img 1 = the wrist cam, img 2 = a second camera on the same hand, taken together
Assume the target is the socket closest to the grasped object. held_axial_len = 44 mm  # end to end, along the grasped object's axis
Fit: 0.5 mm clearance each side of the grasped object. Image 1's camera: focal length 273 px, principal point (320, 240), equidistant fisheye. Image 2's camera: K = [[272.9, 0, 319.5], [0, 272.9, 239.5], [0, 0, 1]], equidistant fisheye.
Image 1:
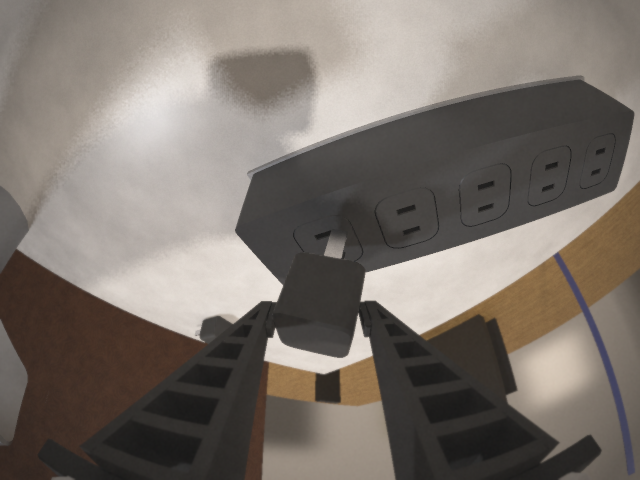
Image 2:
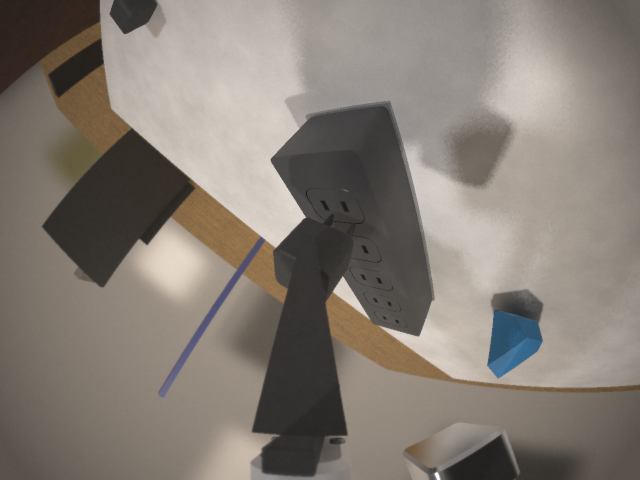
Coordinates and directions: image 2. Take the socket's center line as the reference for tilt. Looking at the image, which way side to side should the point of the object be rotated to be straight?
Left

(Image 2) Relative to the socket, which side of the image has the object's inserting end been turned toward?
Right

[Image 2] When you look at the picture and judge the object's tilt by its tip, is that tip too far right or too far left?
The tip is too far right.

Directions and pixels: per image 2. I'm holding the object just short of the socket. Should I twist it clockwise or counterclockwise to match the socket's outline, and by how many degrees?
Counterclockwise, 23 degrees.

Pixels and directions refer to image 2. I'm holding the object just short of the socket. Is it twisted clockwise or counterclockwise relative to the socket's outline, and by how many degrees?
Clockwise, 23 degrees.

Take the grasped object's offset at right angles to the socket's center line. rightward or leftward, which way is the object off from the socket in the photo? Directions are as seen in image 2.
rightward

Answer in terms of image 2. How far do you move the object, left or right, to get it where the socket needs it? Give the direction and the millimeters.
8.2 mm left

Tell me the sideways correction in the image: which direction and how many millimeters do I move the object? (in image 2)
Left, 8.2 mm

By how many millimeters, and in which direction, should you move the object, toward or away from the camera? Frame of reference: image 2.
1.1 mm toward the camera

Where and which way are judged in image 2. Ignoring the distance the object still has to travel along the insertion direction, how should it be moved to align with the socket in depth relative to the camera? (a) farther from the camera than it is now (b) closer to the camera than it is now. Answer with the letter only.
b

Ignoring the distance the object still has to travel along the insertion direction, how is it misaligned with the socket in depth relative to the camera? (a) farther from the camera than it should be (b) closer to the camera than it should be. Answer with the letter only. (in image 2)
a

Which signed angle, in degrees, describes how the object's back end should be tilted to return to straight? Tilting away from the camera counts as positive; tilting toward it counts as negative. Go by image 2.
+13°

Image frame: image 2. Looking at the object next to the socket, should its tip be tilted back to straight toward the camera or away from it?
Its tip should be tilted back toward the camera.
